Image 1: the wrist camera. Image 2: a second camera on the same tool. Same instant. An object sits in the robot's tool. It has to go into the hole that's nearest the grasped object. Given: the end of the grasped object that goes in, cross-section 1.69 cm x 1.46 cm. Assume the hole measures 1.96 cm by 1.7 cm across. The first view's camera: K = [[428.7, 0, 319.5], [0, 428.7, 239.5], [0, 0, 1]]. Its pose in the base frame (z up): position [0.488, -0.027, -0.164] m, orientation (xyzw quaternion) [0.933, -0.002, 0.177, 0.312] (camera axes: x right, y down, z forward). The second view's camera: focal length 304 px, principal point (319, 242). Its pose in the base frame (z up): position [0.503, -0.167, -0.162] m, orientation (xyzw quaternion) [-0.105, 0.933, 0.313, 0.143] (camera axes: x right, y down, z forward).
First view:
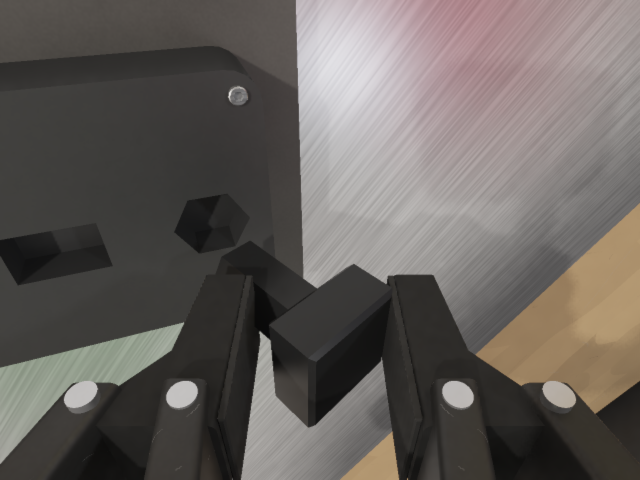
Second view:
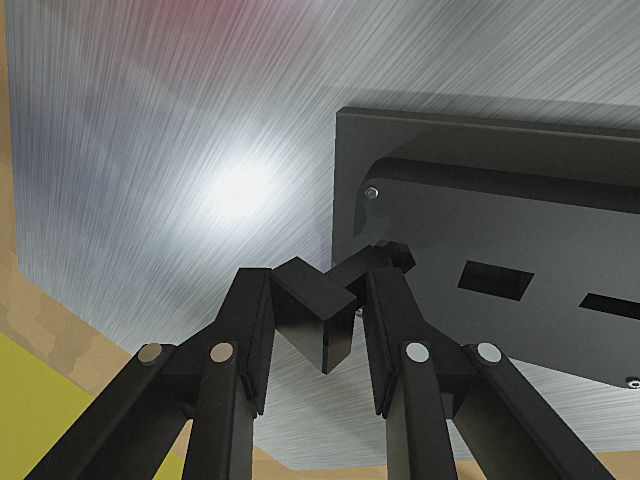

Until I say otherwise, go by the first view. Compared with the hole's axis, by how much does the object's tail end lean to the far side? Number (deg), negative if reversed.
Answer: 4
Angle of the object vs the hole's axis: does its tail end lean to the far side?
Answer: Yes
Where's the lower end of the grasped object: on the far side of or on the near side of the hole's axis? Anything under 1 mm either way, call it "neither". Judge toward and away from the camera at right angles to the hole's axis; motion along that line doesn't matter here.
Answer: Far side
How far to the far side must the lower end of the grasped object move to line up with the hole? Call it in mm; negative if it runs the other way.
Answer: -6.1
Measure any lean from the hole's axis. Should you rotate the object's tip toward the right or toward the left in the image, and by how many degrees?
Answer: Toward the right, 26°
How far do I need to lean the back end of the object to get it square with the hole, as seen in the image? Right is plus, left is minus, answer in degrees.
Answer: -26°
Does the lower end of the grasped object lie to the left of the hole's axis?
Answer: No
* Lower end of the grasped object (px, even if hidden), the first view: (237, 269)
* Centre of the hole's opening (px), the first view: (212, 224)
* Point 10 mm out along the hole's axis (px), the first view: (218, 247)
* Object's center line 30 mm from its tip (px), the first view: (324, 338)
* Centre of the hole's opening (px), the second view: (390, 259)
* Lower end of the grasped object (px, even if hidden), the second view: (377, 265)
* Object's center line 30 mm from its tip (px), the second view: (316, 309)
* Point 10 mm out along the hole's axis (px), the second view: (386, 275)
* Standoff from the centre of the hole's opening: 12.6 mm
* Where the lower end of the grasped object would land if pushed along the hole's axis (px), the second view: (384, 245)
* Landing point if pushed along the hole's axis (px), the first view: (228, 239)
